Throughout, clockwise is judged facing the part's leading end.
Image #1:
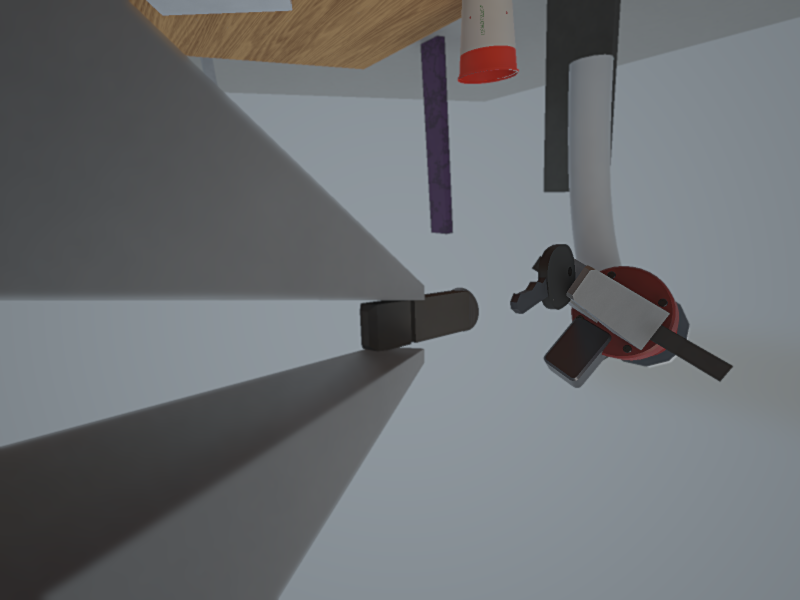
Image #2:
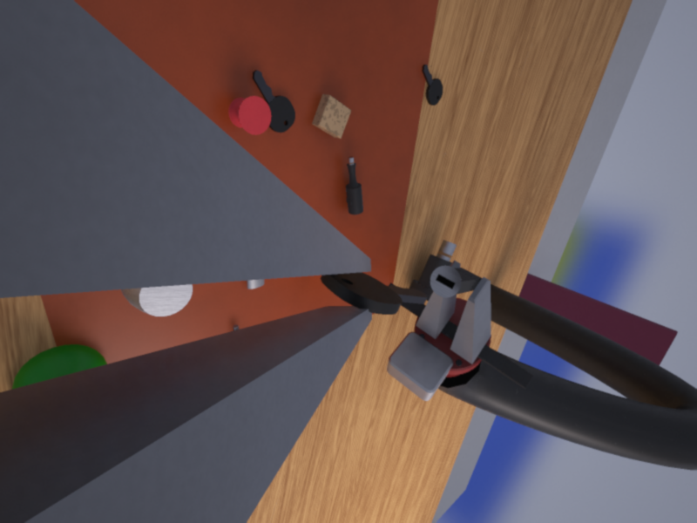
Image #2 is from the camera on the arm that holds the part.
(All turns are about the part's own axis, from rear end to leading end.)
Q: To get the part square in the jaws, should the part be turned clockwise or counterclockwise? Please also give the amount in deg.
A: 27° clockwise
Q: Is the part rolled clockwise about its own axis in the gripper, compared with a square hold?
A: No
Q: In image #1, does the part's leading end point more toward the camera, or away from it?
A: Toward
